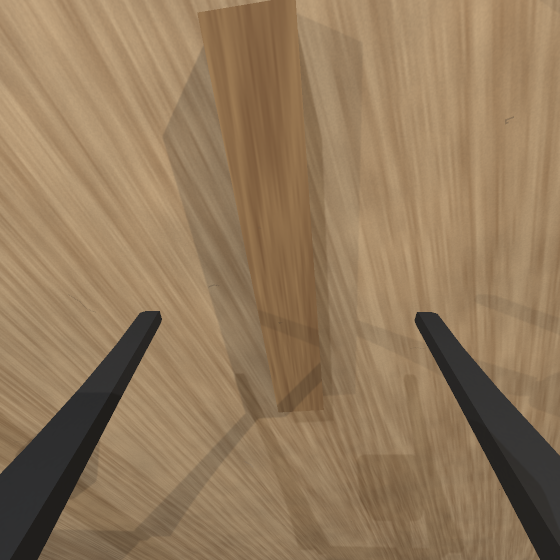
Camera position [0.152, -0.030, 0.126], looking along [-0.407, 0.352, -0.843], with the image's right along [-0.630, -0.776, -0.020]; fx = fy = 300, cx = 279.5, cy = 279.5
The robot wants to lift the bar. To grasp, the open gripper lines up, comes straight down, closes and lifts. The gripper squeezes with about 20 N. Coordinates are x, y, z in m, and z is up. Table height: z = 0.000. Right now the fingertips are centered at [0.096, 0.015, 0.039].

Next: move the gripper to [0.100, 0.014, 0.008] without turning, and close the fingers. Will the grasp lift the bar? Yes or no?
Yes

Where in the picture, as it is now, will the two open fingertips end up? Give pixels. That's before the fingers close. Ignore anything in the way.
[178, 267] and [387, 267]

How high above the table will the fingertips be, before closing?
0.008 m

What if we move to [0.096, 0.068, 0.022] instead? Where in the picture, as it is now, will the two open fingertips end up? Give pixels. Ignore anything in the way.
[102, 346] and [298, 347]

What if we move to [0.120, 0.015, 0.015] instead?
[134, 242] and [367, 241]

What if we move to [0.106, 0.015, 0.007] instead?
[167, 256] and [379, 255]
